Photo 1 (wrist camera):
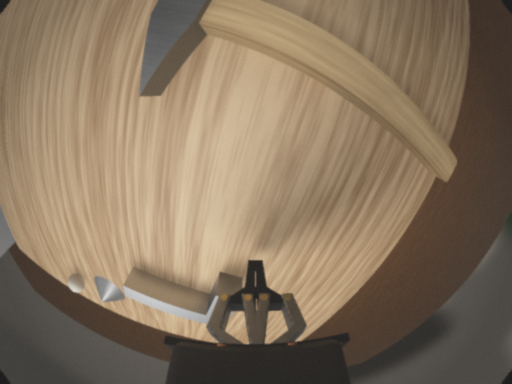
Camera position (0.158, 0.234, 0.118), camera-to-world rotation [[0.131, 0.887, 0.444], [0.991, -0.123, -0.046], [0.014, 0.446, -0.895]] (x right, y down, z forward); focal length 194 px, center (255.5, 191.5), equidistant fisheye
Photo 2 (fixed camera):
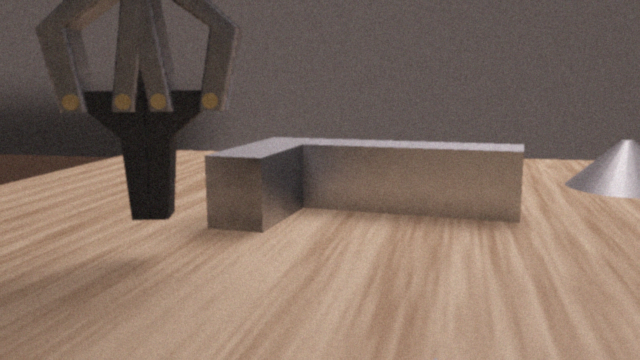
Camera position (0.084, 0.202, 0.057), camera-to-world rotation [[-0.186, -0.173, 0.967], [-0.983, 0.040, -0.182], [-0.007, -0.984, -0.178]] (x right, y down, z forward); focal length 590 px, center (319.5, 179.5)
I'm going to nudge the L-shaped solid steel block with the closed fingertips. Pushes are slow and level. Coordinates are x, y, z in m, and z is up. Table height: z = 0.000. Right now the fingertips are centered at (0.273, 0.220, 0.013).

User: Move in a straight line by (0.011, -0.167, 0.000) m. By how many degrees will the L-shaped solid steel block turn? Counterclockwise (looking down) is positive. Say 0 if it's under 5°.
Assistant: 0

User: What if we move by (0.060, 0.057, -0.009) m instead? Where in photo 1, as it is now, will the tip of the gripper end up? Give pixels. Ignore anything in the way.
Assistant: (317, 287)

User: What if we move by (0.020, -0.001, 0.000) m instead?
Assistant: (257, 279)

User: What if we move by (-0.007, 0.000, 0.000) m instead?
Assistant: (254, 258)

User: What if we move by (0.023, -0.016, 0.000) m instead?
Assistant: (241, 283)

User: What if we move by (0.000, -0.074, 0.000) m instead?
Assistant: (171, 268)

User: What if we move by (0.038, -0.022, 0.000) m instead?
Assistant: (237, 292)
